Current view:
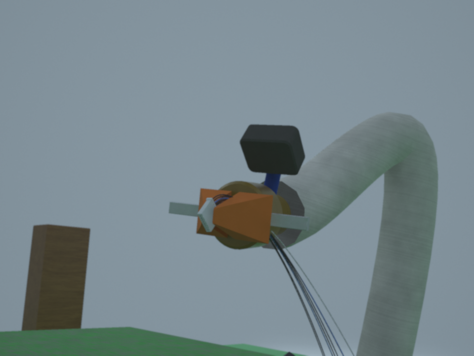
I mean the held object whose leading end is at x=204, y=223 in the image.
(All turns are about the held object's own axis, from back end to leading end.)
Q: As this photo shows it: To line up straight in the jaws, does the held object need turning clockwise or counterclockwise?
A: Clockwise
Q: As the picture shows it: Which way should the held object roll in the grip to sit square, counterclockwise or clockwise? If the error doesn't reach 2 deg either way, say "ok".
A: Clockwise
